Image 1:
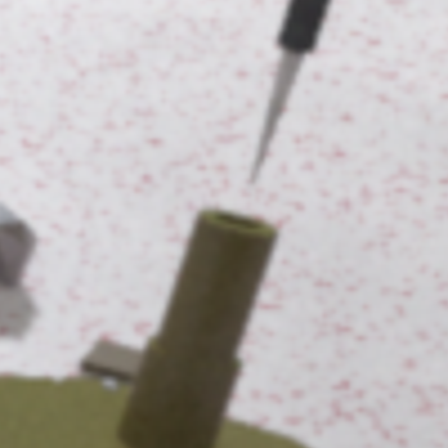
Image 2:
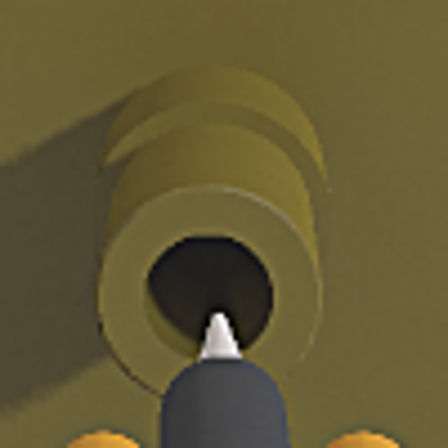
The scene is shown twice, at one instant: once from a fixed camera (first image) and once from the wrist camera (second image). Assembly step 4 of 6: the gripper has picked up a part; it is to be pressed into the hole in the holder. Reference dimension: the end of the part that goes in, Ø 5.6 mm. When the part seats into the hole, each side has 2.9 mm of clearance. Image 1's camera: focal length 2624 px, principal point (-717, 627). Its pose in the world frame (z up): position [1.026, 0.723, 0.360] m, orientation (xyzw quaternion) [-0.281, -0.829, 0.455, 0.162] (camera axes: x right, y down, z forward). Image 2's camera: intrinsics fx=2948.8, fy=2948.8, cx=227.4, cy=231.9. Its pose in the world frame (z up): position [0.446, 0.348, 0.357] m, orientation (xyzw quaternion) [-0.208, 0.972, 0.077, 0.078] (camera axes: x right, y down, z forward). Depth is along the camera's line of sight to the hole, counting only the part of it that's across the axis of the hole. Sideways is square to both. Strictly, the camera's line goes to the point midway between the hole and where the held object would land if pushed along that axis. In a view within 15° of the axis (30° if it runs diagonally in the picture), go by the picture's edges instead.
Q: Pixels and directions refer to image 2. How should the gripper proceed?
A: It's lined up and straight, so push it straight in.
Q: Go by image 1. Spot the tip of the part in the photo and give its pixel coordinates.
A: (251, 185)
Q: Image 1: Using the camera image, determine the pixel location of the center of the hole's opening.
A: (238, 221)
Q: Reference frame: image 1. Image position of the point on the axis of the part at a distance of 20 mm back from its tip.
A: (277, 104)
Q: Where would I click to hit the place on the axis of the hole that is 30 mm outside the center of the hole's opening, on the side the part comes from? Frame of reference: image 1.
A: (279, 100)
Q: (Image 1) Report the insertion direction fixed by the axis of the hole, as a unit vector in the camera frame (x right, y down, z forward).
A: [-0.17, 0.89, 0.42]
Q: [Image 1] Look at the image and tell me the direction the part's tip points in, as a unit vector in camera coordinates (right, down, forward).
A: [-0.16, 0.90, 0.40]
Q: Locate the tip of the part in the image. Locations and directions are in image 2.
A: (218, 320)
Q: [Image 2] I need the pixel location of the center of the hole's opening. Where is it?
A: (208, 298)
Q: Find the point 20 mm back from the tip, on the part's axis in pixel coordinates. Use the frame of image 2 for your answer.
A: (220, 374)
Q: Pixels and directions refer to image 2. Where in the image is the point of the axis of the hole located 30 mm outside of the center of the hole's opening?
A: (205, 383)
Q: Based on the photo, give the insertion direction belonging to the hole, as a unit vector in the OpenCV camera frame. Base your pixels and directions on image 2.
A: [0.00, -0.20, 0.98]
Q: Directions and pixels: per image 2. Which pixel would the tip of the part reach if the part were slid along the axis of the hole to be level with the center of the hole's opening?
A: (218, 297)
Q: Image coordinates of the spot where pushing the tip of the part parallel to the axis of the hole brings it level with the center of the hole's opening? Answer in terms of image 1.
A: (239, 220)
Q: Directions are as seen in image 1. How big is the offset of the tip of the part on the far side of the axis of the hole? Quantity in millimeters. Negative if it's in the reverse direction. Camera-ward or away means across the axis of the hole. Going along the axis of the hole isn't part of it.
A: +0.9
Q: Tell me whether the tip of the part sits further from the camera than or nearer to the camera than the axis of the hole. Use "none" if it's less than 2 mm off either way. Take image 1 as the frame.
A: none
